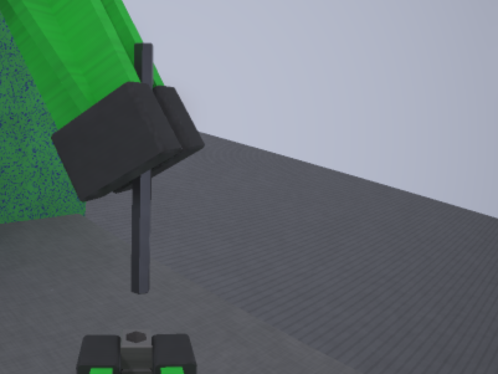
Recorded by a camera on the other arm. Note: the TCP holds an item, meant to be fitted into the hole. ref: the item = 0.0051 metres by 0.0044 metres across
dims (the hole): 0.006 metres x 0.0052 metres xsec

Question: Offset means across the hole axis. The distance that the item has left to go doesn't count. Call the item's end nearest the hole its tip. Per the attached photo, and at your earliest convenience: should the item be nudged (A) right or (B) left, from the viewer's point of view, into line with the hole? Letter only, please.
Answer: B
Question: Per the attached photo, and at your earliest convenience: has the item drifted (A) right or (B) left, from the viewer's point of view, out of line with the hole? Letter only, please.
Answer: A
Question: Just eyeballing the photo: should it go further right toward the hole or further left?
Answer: It should go further left.
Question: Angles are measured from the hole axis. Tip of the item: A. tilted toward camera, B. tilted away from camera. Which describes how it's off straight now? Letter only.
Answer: A
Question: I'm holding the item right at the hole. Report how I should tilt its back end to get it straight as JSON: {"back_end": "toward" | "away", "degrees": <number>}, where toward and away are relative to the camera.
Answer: {"back_end": "toward", "degrees": 6}
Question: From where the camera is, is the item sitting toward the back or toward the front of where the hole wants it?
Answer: back
